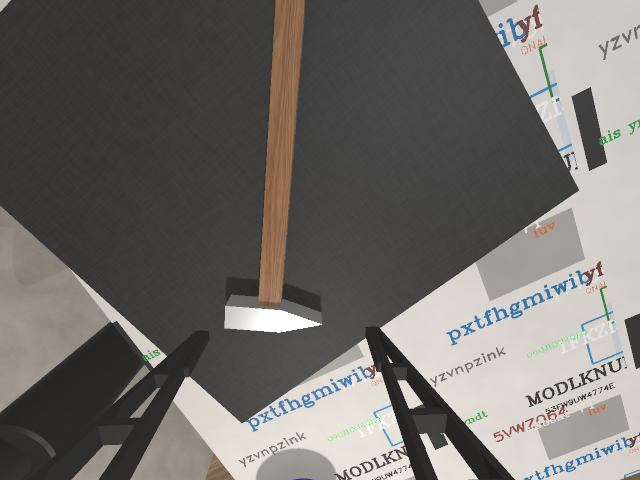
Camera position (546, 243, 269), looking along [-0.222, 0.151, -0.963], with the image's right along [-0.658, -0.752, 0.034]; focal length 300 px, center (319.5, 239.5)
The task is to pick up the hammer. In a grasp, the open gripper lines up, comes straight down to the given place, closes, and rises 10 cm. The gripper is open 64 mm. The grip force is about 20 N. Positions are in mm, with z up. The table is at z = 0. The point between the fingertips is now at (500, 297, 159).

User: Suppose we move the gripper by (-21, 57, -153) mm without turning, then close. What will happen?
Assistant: It's held firmly, and lifts cleanly.

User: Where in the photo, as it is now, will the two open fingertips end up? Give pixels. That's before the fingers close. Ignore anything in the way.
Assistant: (235, 293) and (303, 291)

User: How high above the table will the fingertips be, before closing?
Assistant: 6 mm

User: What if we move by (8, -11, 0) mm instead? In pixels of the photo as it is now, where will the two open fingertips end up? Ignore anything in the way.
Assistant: (214, 305) and (374, 302)

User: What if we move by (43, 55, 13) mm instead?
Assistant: (6, 368) and (184, 363)

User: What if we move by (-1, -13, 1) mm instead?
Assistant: (233, 318) and (391, 314)

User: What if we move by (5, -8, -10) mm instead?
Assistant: (220, 304) and (367, 301)

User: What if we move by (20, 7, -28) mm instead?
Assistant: (187, 285) and (318, 282)

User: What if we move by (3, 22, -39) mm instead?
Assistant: (200, 313) and (317, 310)

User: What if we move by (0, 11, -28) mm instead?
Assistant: (211, 316) and (338, 313)
